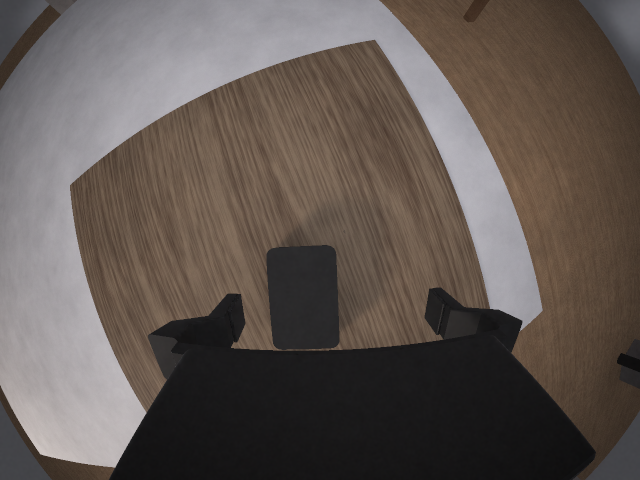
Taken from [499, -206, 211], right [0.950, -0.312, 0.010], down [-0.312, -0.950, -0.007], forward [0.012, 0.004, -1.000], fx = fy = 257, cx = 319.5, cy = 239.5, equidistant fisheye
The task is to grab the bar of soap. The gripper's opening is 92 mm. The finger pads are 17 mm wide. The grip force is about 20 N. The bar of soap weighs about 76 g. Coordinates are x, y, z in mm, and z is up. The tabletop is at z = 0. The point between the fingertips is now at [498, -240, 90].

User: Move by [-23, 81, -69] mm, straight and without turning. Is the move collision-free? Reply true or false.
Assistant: true

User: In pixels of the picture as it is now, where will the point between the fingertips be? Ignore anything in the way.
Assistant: [267, 192]

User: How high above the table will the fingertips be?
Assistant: 21 mm

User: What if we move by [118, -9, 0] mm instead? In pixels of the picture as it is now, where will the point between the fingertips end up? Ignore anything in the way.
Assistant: [523, 248]

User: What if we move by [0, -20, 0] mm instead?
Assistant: [349, 345]

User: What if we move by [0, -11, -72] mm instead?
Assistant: [334, 297]

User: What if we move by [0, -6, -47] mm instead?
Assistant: [334, 299]

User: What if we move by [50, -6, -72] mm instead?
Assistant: [393, 270]

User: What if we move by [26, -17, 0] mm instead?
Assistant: [397, 322]

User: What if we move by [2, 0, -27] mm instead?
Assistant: [337, 295]

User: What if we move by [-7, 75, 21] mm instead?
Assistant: [267, 151]
